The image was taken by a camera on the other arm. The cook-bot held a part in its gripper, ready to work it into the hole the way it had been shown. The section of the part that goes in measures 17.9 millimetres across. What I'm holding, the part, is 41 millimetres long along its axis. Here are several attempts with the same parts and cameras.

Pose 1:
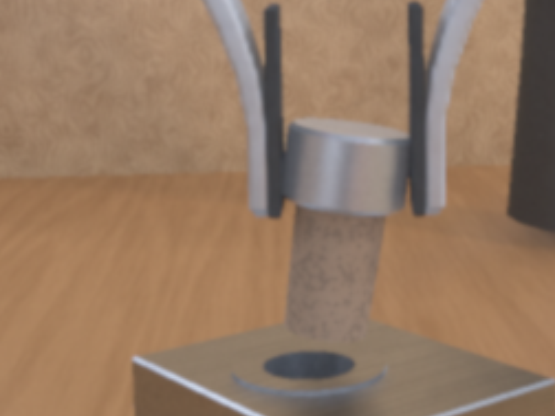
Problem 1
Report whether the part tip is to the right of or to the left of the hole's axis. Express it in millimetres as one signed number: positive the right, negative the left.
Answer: 3

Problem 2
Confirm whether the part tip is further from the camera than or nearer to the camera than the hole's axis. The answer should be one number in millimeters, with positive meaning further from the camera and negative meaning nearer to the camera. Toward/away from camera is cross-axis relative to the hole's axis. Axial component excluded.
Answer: 0

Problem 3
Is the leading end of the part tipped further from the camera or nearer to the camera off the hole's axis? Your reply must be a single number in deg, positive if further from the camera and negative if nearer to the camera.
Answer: 0.3

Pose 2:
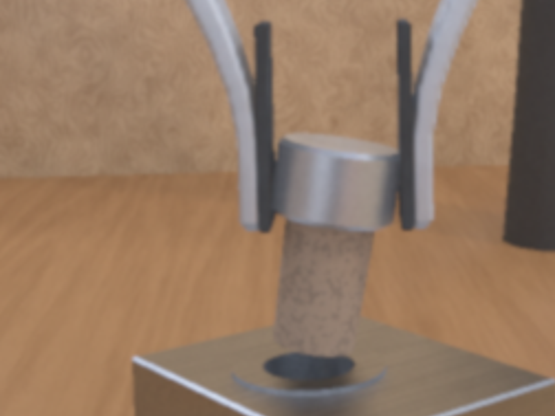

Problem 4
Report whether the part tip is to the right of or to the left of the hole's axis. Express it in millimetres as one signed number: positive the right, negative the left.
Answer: 1

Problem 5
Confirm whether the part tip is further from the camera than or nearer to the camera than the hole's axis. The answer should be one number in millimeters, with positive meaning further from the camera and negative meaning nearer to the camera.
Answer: 2

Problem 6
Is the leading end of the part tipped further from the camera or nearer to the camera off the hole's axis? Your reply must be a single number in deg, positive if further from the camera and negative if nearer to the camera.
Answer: -0.3
